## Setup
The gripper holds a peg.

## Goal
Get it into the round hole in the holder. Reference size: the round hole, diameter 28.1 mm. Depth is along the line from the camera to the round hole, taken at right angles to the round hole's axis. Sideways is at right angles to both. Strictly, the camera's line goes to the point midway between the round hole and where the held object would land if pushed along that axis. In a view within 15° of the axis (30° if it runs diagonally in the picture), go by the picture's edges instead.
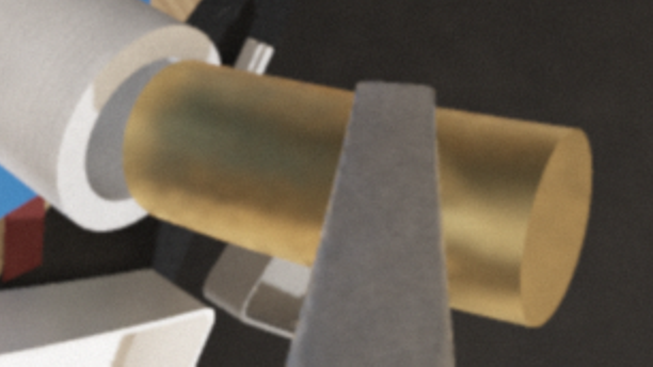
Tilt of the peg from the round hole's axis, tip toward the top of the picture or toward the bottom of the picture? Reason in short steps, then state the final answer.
Tip at (180, 139)
50 mm back along its center line: (451, 207)
If it were straight, that would be at (437, 281)
The difference has a component of 70.1 px toward the top of the picture
At about 6.85 px/mm, that's 70.1 / 6.85 = 10.2 mm
Its tail end leans asin(10.2 / 50) = 12° that way, so its tip points toward the bottom of the picture
=> down

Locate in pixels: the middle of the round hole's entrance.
(145, 131)

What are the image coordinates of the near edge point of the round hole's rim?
(103, 105)

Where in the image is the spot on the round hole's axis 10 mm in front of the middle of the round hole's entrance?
(188, 158)

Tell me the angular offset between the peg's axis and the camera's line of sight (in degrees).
51°

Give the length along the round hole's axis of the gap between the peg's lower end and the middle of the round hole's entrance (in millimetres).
5.9 mm

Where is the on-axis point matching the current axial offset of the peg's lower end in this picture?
(170, 147)

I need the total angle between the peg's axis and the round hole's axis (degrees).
15°
